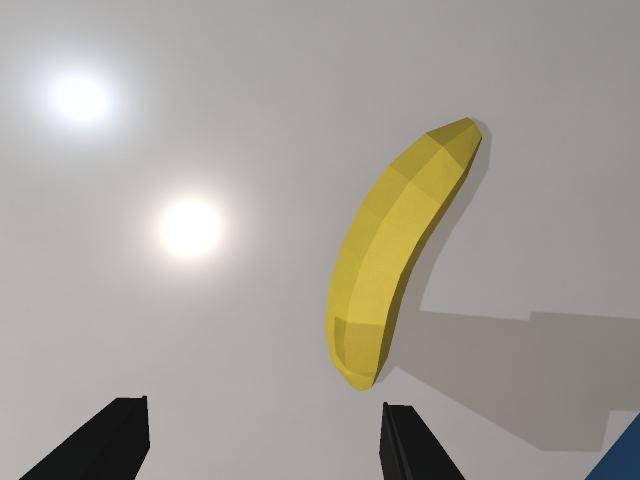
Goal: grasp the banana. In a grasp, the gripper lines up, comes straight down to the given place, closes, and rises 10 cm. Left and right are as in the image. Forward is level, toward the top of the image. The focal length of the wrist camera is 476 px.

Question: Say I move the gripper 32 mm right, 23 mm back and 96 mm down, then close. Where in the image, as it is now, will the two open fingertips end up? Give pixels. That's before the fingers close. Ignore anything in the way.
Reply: [289, 336] and [419, 340]

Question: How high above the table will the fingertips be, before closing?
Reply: 11 mm

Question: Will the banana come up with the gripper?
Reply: Yes.

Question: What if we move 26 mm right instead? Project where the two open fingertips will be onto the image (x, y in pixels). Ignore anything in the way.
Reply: [247, 420] and [477, 427]

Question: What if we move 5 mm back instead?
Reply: [150, 438] and [380, 444]

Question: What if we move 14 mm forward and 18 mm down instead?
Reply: [164, 342] and [374, 348]

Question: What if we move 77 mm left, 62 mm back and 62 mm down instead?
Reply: [27, 458] and [175, 462]
